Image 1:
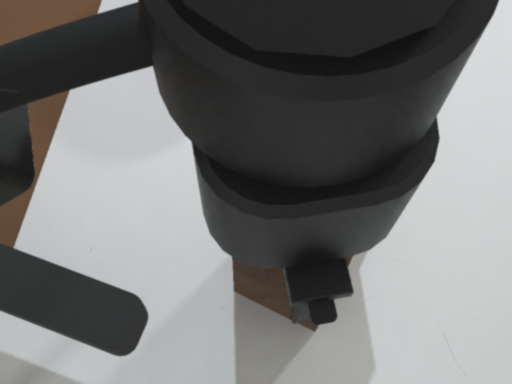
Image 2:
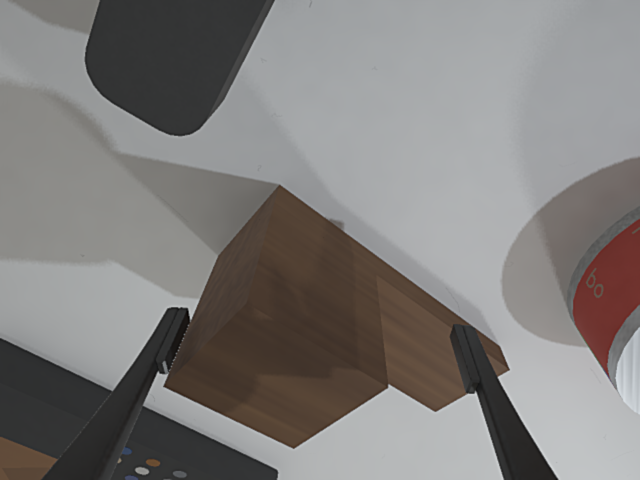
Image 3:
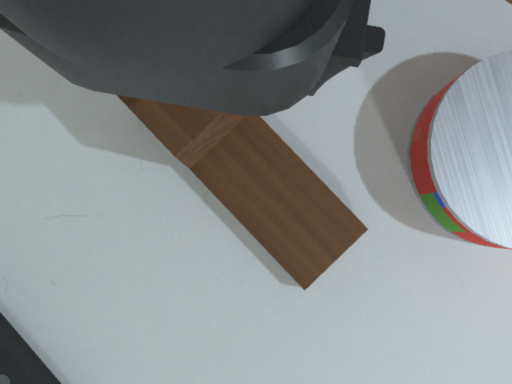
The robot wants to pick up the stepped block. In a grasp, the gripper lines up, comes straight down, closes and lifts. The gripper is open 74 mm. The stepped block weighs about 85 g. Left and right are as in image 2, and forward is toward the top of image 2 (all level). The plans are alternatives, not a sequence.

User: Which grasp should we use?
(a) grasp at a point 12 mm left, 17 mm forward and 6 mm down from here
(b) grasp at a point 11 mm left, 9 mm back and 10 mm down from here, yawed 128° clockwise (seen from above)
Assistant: (b)

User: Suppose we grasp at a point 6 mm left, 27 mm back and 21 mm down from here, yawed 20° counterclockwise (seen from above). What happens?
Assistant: It slips out as the fingers close.

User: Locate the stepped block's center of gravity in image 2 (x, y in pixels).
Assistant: (325, 318)

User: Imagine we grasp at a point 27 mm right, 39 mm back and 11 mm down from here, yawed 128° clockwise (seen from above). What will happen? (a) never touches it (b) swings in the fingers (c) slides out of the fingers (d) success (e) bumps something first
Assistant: a

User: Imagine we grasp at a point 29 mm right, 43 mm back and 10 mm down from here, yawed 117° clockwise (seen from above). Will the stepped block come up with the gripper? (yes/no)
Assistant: no

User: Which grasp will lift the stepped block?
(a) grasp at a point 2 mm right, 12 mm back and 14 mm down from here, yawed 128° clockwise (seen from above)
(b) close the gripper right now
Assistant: (a)

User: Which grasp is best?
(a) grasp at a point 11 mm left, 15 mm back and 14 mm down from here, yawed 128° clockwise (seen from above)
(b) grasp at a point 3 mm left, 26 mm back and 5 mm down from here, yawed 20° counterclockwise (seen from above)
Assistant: (a)

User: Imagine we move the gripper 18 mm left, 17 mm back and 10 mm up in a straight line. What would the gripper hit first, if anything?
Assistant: Nothing

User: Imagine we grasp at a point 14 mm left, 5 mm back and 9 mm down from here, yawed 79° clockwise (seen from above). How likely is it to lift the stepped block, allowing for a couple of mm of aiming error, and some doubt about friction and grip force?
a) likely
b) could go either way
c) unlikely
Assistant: b
